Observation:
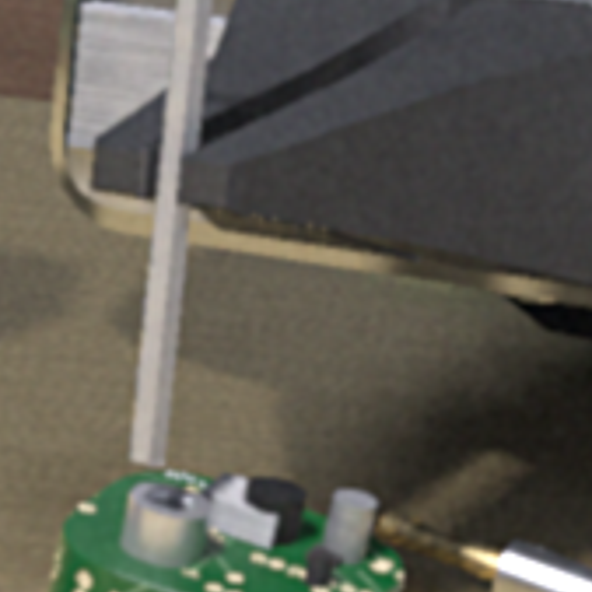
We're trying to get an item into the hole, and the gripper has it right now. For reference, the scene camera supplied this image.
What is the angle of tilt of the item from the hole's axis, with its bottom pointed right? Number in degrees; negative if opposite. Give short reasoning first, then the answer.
Bottom at x=146, y=462
50 mm back along its center line: x=192, y=18
If it were straight, that would be at x=238, y=42
The difference has a component of 50.7 px left
At about 9.18 px/mm, that's 50.7 / 9.18 = 5.5 mm
Its tail end leans asin(5.5 / 50) = 6° that way, so its bottom points right
So: 6
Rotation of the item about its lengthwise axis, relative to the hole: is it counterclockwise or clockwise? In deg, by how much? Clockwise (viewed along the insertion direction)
Can't tell exactly from this view: somewhere between 41° clockwise and 3° counterclockwise. I'd look again from closer, or from another side.
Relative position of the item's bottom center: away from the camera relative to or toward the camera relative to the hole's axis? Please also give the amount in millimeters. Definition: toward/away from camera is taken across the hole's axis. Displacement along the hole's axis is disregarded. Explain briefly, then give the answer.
Bottom at x=146, y=462, hole at x=171, y=501
Gap along the axis ≈ 5.8 mm
Pushed straight in, it lands at x=136, y=508
Its miss has a component of 14.8 px toward the camera
Scale that way ≈ 3.42 px/mm
Offset = 14.8 / 3.42 = 4.3 mm
So: Toward, 4.3 mm
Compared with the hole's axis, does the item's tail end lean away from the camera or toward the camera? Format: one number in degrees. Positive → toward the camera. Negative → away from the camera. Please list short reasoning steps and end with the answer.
If it were straight, the item would be seen about 68° from end-on
It's seen about 79° from end-on
Its tail end leans 79 - 68 = 11° away from the camera, so its bottom points toward the camera
So: -11
